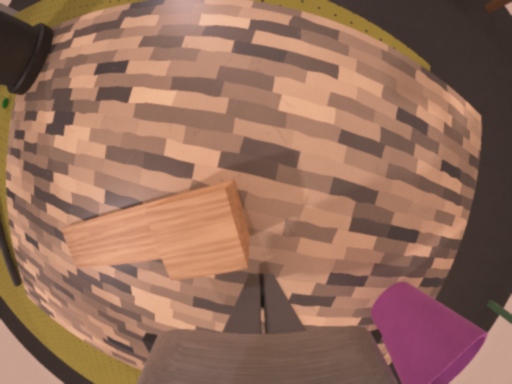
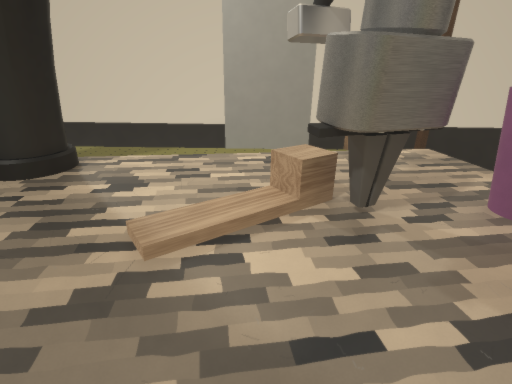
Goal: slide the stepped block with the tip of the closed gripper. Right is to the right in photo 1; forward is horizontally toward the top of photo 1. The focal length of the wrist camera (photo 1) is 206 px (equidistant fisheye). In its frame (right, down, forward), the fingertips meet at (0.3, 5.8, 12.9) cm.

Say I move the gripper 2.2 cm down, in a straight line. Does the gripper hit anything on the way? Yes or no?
Yes

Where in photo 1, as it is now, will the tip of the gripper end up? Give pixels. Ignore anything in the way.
(260, 264)
